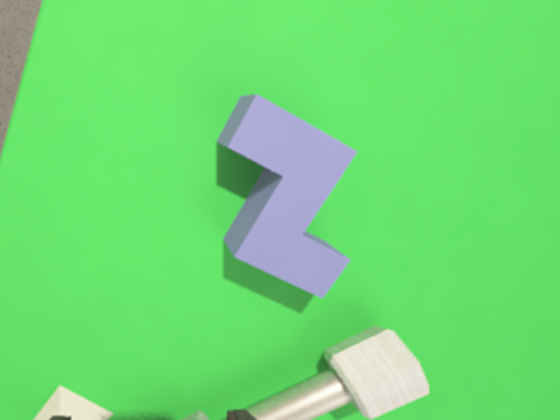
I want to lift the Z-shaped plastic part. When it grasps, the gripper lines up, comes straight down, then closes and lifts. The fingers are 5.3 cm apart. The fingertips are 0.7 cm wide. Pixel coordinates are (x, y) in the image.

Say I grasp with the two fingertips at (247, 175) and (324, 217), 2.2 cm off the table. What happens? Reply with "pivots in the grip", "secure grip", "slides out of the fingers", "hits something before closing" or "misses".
secure grip
